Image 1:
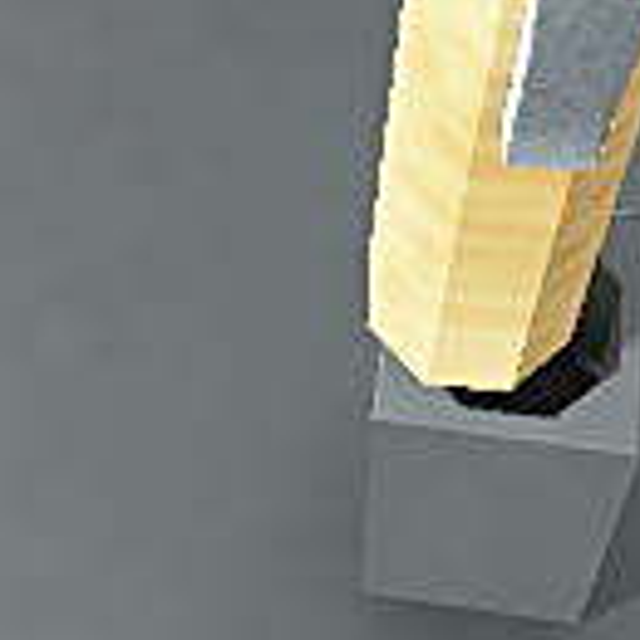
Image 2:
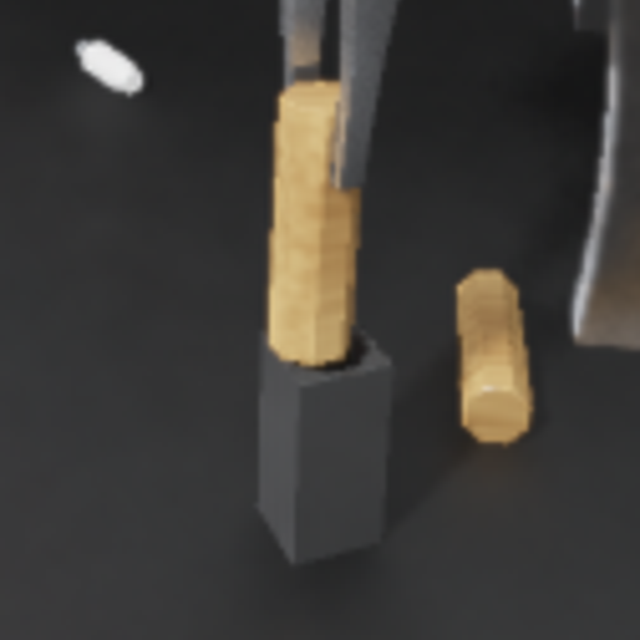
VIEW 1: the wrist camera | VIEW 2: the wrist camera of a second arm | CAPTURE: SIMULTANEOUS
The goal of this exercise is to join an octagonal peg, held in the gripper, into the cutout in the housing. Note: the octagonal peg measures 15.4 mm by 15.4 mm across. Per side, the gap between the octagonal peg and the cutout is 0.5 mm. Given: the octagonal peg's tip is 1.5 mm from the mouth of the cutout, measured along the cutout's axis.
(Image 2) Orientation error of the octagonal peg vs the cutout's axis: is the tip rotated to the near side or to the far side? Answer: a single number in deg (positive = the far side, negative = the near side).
-3
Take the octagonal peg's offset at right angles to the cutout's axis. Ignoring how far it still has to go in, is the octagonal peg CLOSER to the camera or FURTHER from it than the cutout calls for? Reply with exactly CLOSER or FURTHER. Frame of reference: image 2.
CLOSER
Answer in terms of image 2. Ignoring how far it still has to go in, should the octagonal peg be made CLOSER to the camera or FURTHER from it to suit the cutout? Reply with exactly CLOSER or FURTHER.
FURTHER
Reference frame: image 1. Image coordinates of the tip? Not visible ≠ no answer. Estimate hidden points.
[468, 297]
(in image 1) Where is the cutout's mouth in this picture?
[516, 312]
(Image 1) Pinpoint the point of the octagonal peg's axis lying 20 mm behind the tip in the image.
[497, 168]
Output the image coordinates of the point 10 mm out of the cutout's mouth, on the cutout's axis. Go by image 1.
[527, 256]
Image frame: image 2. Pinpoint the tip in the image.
[309, 345]
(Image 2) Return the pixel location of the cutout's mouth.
[326, 347]
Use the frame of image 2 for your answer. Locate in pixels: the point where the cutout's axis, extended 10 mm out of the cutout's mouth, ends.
[328, 305]
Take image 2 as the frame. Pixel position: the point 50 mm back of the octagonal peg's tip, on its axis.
[322, 113]
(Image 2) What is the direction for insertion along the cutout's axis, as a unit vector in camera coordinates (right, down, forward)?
[-0.05, 0.91, 0.41]
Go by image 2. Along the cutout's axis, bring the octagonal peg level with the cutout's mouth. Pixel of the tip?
[308, 351]
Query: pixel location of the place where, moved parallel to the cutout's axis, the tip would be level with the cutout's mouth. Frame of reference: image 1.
[467, 305]
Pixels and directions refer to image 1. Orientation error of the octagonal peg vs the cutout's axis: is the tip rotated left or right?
left
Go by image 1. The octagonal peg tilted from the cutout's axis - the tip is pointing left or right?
left
